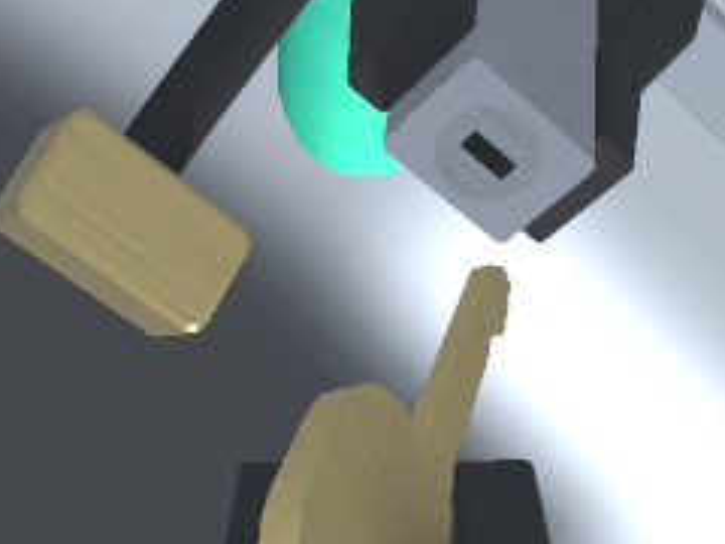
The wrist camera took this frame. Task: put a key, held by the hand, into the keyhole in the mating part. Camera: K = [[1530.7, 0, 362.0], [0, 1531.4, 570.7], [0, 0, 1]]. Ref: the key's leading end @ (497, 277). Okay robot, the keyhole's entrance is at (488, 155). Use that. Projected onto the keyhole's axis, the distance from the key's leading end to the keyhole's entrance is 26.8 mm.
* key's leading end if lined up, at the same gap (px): (475, 308)
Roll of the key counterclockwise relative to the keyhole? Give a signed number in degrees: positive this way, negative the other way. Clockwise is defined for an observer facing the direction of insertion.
-25
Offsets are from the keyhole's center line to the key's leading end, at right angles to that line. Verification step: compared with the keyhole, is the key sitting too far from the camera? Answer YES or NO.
NO
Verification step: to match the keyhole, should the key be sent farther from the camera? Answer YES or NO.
YES
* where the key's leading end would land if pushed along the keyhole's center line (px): (508, 125)
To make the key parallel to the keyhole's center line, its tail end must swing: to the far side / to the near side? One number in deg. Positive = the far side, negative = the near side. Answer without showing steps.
7
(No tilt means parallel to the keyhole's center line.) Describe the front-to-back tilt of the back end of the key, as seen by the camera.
Leaning toward the camera
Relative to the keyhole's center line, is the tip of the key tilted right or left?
right
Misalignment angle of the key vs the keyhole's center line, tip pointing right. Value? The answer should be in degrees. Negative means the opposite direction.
9
